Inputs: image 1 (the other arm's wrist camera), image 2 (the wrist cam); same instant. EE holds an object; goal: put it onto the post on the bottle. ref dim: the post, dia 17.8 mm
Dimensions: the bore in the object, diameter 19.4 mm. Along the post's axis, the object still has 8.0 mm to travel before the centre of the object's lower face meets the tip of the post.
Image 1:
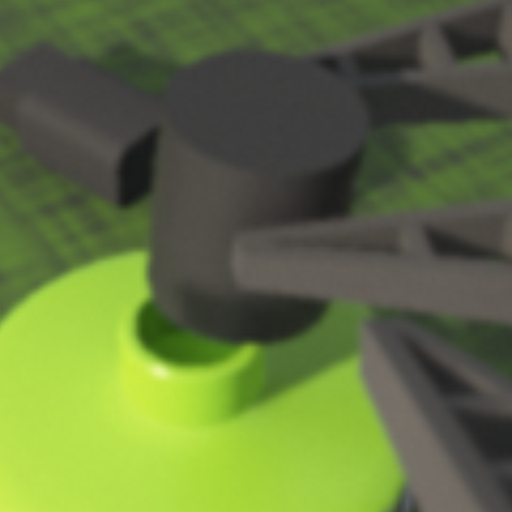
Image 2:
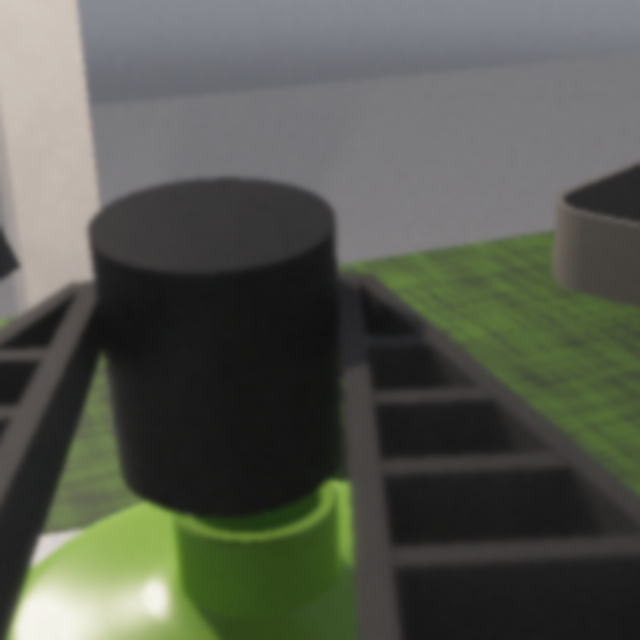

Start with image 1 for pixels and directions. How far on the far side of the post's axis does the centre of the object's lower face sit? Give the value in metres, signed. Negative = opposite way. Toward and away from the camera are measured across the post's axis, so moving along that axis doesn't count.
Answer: -0.001

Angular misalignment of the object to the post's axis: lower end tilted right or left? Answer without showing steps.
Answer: Left

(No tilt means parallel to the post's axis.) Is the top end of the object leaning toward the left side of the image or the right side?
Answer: Right side

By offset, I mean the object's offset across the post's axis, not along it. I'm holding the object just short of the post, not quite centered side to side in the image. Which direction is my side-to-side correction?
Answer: Leftward.

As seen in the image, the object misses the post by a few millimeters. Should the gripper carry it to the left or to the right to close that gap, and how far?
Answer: To the left, 5 mm

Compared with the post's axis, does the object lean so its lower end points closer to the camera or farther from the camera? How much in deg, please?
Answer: 1° closer
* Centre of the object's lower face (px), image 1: (239, 280)
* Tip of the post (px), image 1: (193, 324)
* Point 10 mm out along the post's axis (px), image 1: (193, 264)
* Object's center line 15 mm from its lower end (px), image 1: (255, 182)
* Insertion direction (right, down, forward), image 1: [0.00, 0.65, 0.76]
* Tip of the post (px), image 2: (255, 498)
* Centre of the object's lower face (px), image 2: (233, 455)
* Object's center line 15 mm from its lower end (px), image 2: (221, 322)
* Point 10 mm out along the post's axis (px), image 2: (249, 414)
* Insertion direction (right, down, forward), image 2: [0.00, 0.91, 0.41]
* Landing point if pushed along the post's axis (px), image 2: (238, 524)
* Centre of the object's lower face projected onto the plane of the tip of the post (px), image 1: (238, 328)

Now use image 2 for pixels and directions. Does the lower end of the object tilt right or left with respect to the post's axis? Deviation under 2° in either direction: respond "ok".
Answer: ok

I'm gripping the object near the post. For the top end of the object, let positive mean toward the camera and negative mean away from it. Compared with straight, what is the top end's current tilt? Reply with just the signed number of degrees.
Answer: 5

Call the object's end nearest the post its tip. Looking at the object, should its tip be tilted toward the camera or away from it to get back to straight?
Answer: toward
